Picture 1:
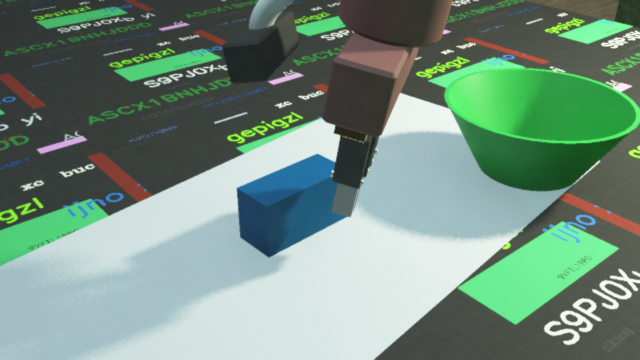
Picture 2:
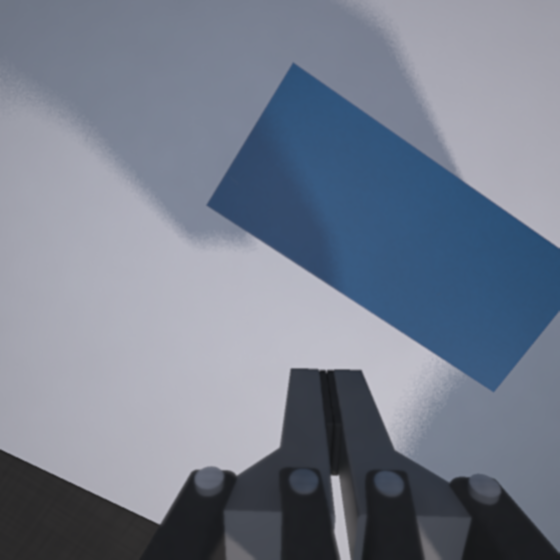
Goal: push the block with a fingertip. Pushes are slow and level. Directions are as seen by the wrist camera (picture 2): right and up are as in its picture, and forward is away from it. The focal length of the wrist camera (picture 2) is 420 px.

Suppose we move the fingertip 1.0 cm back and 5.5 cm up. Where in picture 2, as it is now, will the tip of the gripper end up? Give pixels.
(328, 157)

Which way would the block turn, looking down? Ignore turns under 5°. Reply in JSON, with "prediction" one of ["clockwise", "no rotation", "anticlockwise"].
{"prediction": "clockwise"}

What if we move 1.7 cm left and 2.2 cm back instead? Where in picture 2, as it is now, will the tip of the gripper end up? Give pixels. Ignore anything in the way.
(248, 422)

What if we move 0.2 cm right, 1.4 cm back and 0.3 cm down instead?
(339, 424)
